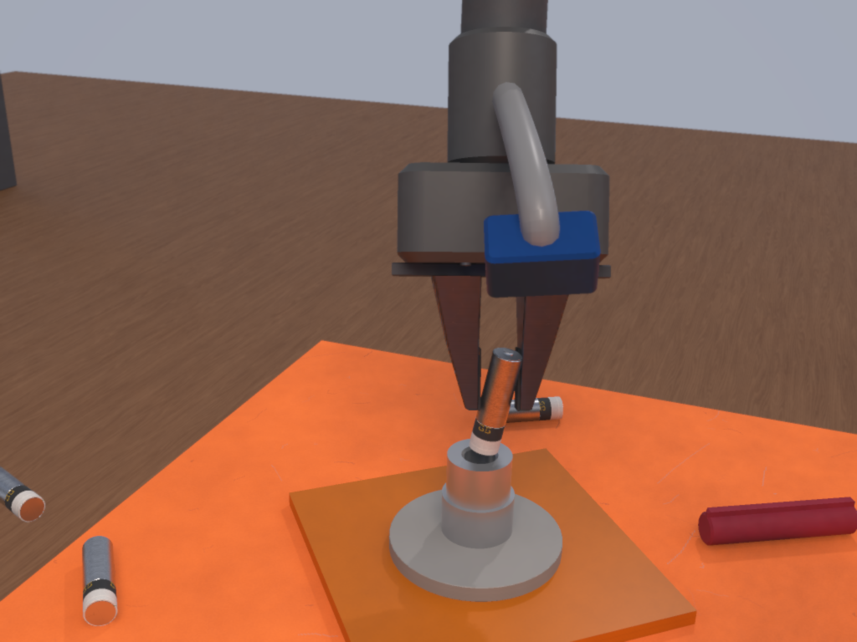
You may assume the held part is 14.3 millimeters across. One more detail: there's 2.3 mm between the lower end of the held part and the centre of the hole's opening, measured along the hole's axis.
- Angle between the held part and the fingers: 23°
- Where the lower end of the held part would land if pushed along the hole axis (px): (483, 452)

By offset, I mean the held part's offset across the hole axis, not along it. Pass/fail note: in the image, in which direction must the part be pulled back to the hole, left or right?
Left

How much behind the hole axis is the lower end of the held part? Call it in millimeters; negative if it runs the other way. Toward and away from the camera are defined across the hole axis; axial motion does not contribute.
2.3

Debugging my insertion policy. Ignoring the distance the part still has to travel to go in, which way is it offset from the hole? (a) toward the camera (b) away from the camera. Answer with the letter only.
b
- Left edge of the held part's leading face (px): (468, 444)

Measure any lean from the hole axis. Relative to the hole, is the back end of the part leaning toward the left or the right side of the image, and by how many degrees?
Toward the right side, 11 degrees

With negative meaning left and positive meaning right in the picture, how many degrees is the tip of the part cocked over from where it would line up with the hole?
-11°
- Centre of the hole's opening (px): (479, 454)
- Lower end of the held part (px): (483, 447)
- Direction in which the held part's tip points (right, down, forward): [-0.20, 0.91, 0.37]
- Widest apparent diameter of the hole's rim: 32 px
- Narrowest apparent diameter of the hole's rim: 16 px
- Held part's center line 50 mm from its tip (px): (508, 354)
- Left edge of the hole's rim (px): (463, 453)
